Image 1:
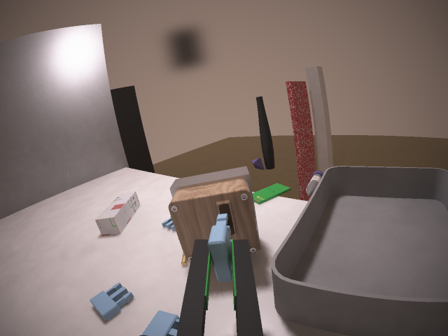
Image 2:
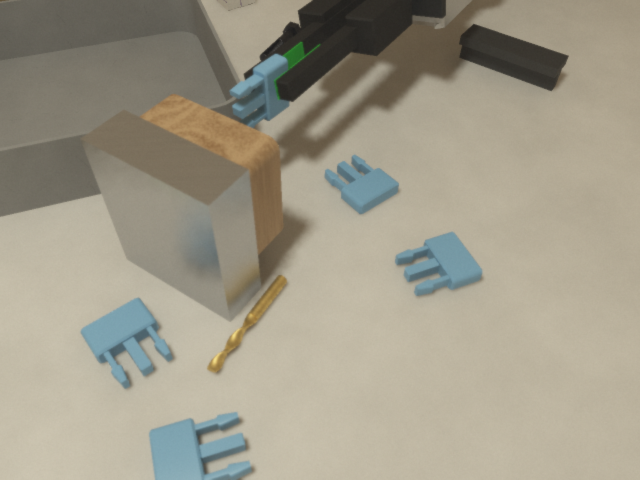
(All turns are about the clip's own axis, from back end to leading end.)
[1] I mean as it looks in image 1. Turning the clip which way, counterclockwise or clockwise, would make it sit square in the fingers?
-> clockwise
